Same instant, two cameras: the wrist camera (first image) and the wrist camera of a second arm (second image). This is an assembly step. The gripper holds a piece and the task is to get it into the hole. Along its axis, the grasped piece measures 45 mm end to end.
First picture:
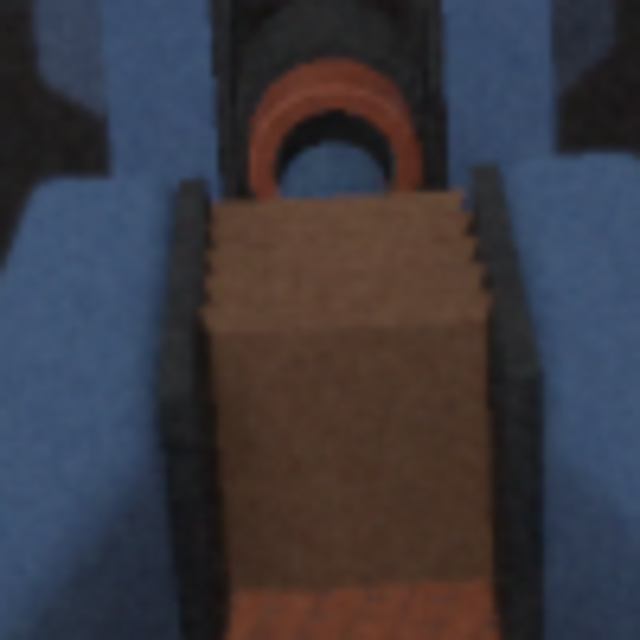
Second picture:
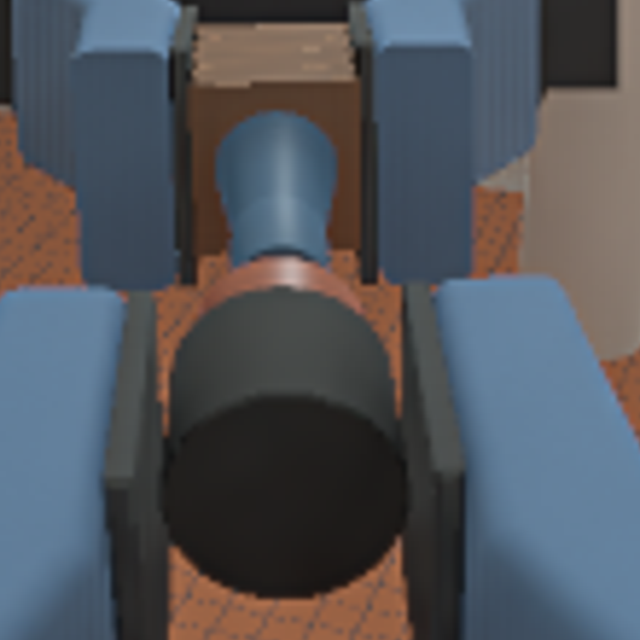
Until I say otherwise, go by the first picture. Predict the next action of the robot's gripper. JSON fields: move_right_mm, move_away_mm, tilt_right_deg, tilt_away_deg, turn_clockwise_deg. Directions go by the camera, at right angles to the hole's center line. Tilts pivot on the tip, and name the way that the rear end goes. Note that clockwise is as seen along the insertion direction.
{"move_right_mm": 0.2, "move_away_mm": 0.3, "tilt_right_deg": 0, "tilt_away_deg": 0, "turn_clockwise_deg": 0}
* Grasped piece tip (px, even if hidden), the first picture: [333, 193]
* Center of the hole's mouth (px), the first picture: [334, 168]
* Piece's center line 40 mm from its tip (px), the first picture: [351, 420]
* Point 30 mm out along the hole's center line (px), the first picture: [344, 313]
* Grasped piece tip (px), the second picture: [281, 291]
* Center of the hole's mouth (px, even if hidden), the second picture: [279, 334]
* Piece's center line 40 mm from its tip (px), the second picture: [274, 115]
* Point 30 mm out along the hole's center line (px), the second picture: [275, 183]
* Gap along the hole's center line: 7.0 mm
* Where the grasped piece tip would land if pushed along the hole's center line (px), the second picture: [282, 330]
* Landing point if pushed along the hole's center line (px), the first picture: [332, 165]
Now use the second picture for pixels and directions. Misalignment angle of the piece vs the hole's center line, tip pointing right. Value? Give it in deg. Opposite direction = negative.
0.3
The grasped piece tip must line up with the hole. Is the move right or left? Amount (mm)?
Left, 0.2 mm
